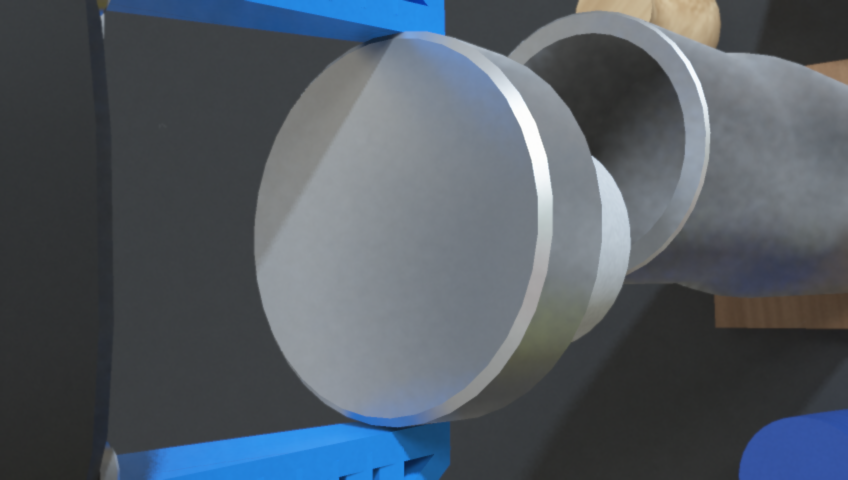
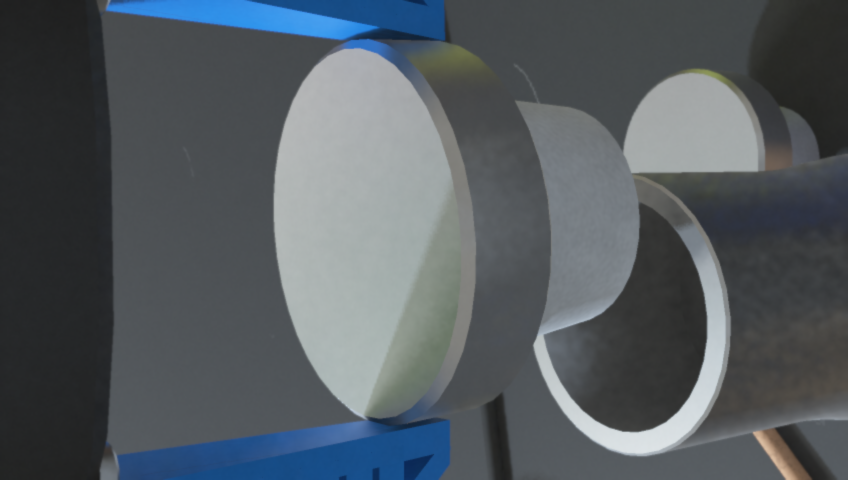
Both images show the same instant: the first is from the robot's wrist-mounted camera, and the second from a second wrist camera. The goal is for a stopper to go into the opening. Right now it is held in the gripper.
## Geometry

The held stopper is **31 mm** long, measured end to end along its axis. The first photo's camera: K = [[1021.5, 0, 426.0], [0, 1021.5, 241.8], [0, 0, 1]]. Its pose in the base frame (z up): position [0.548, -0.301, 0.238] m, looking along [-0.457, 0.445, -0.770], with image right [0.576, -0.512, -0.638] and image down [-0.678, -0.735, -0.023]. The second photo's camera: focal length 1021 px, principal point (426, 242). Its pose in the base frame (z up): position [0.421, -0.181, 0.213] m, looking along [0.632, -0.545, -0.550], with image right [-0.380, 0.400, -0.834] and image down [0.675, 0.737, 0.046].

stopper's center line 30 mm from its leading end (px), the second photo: (358, 234)
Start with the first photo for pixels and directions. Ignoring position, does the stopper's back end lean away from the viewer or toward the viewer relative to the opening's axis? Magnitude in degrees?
0°
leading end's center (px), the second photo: (561, 215)
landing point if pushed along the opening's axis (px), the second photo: (615, 213)
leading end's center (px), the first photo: (536, 244)
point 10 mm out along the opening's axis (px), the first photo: (539, 140)
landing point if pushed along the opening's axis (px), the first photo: (574, 245)
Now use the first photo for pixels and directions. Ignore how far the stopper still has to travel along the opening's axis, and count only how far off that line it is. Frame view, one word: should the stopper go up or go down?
up
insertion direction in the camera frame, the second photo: [0.83, -0.05, 0.55]
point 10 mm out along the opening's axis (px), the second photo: (559, 320)
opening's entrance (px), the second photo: (615, 314)
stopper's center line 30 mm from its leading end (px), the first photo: (383, 227)
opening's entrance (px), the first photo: (579, 147)
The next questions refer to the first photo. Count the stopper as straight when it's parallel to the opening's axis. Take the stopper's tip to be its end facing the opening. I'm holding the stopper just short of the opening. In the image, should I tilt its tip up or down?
Up
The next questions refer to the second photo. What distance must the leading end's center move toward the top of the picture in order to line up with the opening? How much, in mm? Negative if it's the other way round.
-14
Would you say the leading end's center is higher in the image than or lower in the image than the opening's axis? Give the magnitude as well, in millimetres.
higher, 14 mm
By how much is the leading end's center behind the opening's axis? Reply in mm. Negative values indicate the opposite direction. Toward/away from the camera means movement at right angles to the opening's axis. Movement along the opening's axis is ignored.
-2
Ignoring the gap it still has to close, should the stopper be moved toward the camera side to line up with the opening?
No
